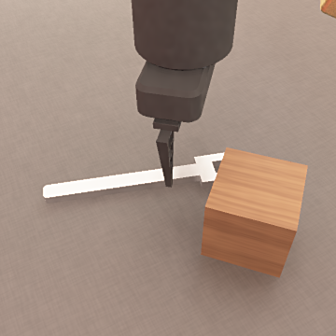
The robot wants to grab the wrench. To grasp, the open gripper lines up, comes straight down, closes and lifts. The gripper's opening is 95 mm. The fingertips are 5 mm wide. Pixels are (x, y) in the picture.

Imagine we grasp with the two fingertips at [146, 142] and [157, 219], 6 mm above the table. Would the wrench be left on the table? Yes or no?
No
